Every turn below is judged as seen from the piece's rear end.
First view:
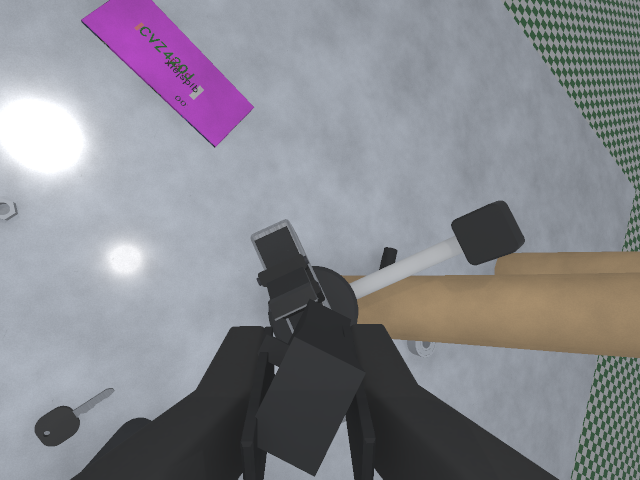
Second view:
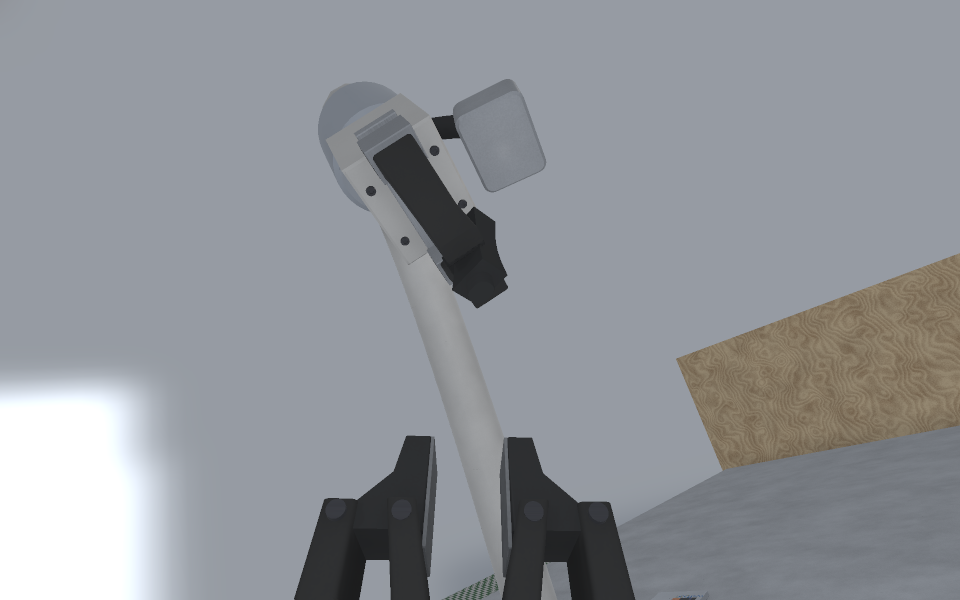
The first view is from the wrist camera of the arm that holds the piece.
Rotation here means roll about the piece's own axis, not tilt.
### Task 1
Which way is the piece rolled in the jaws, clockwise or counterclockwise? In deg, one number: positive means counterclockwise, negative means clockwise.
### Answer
-27

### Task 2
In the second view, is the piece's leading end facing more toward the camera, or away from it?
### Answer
Toward
